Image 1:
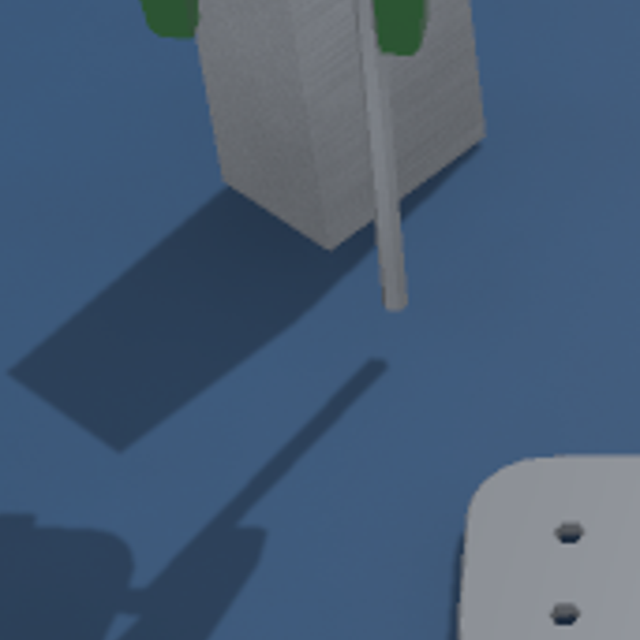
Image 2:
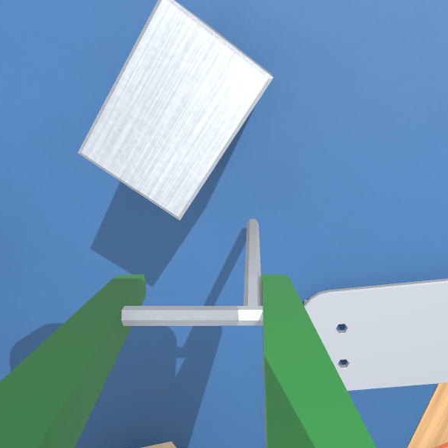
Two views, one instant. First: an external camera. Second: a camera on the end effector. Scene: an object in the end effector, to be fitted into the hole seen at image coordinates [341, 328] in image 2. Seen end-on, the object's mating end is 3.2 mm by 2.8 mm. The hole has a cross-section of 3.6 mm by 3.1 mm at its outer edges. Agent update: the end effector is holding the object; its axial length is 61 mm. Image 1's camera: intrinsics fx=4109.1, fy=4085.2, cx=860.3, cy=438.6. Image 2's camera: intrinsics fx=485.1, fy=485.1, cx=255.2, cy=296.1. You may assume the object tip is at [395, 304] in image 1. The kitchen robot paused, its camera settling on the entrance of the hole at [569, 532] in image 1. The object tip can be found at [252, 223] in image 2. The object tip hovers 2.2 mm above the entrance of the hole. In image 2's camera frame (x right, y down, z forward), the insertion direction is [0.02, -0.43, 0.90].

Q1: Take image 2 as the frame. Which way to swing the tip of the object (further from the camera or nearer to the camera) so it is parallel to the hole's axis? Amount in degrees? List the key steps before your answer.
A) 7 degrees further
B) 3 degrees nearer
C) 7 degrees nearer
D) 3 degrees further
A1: If it were straight, the object would be seen about 17° from end-on
It's seen about 14° from end-on
Its back end leans 17 - 14 = 3° nearer to the camera, so its tip points further from the camera
So: B

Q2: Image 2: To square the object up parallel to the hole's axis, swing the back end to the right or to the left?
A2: Left

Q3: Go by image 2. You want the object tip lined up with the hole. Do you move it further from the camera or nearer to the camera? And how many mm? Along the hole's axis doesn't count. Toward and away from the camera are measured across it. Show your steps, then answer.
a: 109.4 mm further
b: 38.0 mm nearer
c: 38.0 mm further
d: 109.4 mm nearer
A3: Image 2: tip at [252, 223], hole at [341, 328]
Image 1: tip at [395, 304], hole at [569, 532]
Let g be the gap along the axis, d the offset away from image 2's camera, and s the offset to the right in image 2
s ≈ -20.9 mm
In image 2 it looks -34.1 mm out along the axis: 0.5 g + 0.86 d + 0.12 s = -34.1
In image 1 it looks 31.0 mm out along the axis: 0.66 g - 0.75 d - 0.05 s = 31.0
Solving: g = 2.2 mm, d = -38.0 mm
So: c

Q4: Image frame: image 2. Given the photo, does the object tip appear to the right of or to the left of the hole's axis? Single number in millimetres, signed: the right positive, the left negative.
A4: -20.9

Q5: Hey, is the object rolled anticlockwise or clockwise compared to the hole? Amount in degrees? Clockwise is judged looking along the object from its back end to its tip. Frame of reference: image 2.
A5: 7 degrees clockwise
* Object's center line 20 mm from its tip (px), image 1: [384, 186]
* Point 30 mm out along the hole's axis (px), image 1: [550, 360]
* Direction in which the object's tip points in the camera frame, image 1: [-0.01, 0.70, 0.71]
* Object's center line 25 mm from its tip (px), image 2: [252, 251]
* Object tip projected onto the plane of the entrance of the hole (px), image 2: [253, 221]
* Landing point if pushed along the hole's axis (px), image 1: [397, 316]
